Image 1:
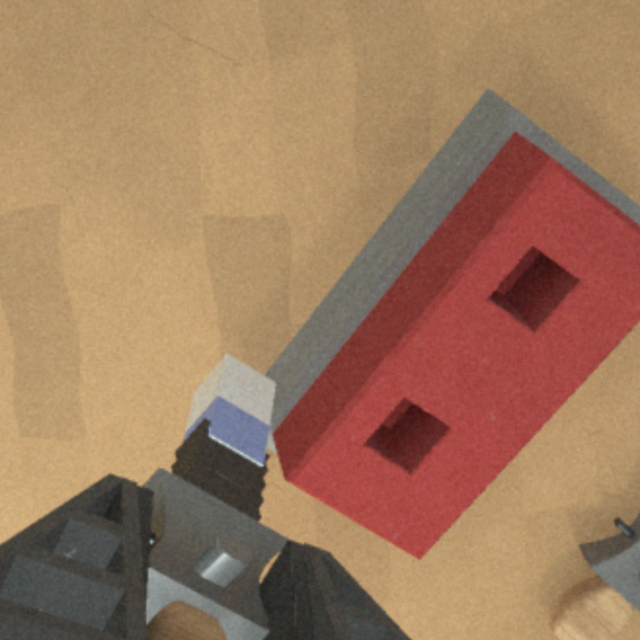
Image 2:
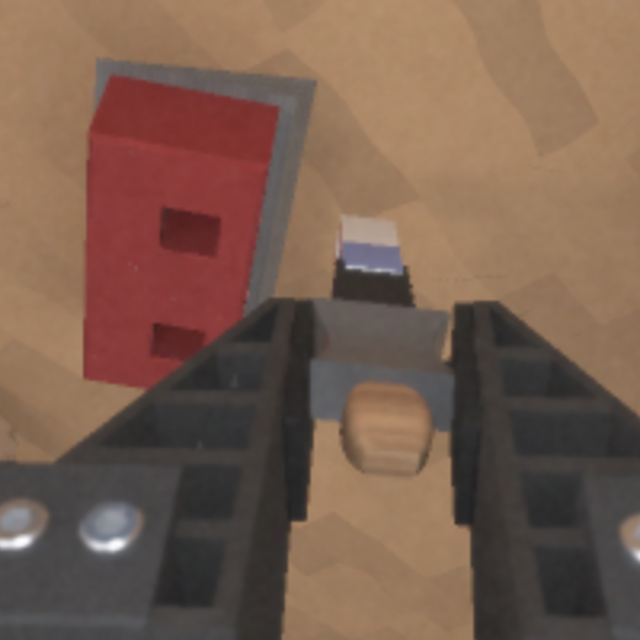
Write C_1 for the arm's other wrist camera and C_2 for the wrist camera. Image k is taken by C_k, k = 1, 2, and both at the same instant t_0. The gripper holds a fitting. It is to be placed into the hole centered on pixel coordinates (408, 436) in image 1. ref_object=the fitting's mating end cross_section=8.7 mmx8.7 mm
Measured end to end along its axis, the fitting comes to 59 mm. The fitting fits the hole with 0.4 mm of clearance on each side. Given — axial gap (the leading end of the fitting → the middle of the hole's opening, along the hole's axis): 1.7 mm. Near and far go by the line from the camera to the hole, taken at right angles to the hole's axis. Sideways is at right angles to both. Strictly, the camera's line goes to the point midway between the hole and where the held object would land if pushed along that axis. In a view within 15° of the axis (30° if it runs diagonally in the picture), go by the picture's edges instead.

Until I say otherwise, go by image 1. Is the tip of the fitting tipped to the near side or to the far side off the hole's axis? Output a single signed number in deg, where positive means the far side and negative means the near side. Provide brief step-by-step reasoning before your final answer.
Tip at (235, 385)
30 mm back along its center line: (207, 528)
If it were straight, that would be at (260, 486)
The difference has a component of 26.3 px to the far side
At about 6.76 px/mm, that's 26.3 / 6.76 = 3.9 mm
Its tail end leans asin(3.9 / 30) = 7° that way, so its tip points to the near side
So: -7
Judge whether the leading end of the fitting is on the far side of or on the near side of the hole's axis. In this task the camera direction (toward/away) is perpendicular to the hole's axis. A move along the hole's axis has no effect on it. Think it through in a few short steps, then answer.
Image 1: tip at (235, 385), hole at (408, 436)
Image 2: tip at (363, 240), hole at (189, 234)
Let g be the gap along the axis, d the offset away from image 1's camera, and s the offset to the right in image 1
s ≈ -21.4 mm
In image 1 it looks -18.1 mm out along the axis: 0.52 g + 0.85 d + 0.1 s = -18.1
In image 2 it looks -5.9 mm out along the axis: 0.7 g - 0.33 d + 0.64 s = -5.9
Solving: g = 1.8 mm, d = -19.9 mm
So: near side
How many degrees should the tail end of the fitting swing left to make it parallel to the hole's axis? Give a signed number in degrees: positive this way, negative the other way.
-16
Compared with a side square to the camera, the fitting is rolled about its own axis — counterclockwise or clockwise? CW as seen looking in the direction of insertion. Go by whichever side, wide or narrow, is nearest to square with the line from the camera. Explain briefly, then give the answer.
Across its tip, its midline runs from (212, 371) to (258, 399)
Square to the camera, that would run from (208, 380) to (262, 390)
So it's rolled about 25° clockwise
So: clockwise
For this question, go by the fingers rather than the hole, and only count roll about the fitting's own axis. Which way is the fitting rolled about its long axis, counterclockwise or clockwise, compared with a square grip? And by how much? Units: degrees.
8° clockwise
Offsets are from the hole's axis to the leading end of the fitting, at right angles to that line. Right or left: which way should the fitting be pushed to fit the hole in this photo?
It should be pushed to the right.
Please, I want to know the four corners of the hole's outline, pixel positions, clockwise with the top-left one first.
(404, 397), (451, 428), (411, 473), (365, 444)
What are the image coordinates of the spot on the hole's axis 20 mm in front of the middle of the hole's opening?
(442, 502)
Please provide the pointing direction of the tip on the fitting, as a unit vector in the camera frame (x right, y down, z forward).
[0.16, -0.67, 0.73]
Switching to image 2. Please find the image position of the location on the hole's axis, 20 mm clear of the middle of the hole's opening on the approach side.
(166, 322)
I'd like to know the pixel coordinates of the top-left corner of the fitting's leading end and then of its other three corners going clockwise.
(341, 214), (392, 220), (384, 266), (334, 260)
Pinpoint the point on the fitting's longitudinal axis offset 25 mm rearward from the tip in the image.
(372, 317)
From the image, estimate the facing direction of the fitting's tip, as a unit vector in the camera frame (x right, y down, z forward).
[-0.05, -0.45, 0.89]
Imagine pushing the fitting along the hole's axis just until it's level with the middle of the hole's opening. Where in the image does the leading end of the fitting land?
(364, 233)
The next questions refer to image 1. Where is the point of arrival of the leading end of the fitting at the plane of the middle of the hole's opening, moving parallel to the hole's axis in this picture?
(234, 380)
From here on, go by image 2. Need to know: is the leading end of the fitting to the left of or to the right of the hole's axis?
right
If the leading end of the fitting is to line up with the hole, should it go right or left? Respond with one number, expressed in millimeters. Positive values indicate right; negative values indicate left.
-28.4
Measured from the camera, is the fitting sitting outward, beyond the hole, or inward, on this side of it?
Inward
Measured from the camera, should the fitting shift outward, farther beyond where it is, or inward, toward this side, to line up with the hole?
Outward
